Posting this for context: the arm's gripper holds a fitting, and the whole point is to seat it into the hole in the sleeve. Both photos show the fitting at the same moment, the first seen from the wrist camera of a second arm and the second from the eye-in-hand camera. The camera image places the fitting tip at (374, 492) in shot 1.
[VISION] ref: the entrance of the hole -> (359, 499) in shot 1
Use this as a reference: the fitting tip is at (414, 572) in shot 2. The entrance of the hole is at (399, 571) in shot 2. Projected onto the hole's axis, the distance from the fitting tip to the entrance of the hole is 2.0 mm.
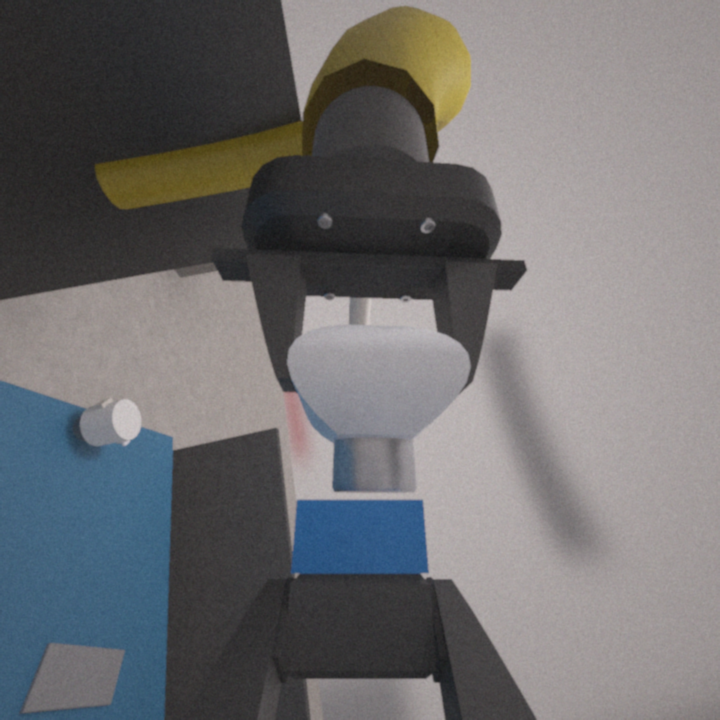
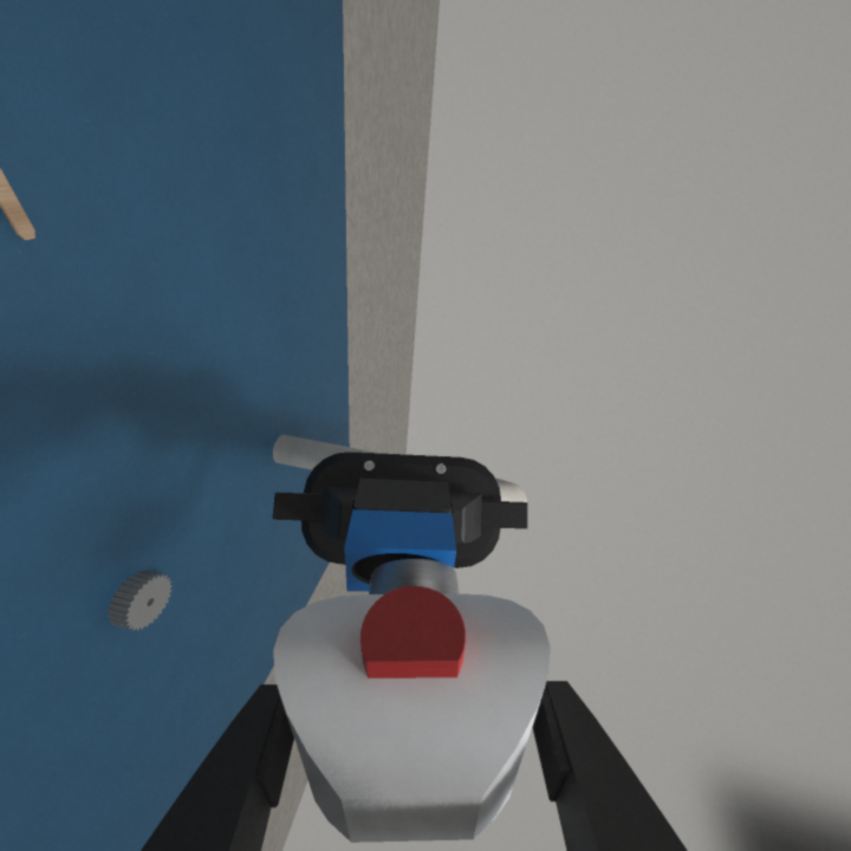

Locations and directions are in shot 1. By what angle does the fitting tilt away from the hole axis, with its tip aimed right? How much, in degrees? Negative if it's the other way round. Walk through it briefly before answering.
Tip at (374, 492)
30 mm back along its center line: (372, 389)
If it were straight, that would be at (372, 389)
The difference has a component of 0.0 px right
At about 3.15 px/mm, that's 0.0 / 3.15 = 0.0 mm
Its tail end leans asin(0.0 / 30) = 0° that way
=> 0

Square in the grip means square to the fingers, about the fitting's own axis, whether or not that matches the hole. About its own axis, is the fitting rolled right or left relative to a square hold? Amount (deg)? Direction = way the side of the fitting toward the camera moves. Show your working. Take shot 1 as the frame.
Across its tip, its midline runs from (334, 492) to (414, 492)
Square in the fingers, that would run from (334, 492) to (414, 492)
So it's rolled about 0°
=> 0°

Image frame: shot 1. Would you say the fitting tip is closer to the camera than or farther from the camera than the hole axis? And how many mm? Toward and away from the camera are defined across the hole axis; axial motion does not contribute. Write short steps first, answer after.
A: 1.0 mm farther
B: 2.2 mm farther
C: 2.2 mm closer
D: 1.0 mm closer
Shot 1: tip at (374, 492), hole at (359, 499)
Shot 2: tip at (414, 572), hole at (399, 571)
Let g be the gap along the axis, d the offset away from shot 1's camera, and s the offset to the right in shot 1
s ≈ 4.0 mm
In shot 1 it looks 1.9 mm out along the axis: 1.0 g - 0.02 d = 1.9
In shot 2 it looks 0.1 mm out along the axis: 0.77 g - 0.64 d + 0.01 s = 0.1
Solving: g = 1.9 mm, d = 2.2 mm
=> B

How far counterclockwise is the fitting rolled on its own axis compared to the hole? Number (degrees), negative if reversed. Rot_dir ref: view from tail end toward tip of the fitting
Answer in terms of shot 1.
3

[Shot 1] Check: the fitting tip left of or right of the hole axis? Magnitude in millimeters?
Right, 4.0 mm

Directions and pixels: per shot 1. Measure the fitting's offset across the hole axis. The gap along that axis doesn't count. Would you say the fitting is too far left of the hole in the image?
No
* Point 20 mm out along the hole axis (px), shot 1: (359, 425)
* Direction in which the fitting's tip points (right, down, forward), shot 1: [0.00, 0.90, -0.43]
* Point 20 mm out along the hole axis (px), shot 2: (396, 641)
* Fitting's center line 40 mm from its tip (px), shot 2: (412, 756)
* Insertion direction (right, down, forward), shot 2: [-0.02, -0.47, 0.88]
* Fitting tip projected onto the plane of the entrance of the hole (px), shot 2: (414, 566)
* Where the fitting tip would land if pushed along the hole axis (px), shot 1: (374, 500)

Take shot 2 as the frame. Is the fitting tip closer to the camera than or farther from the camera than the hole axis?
Closer
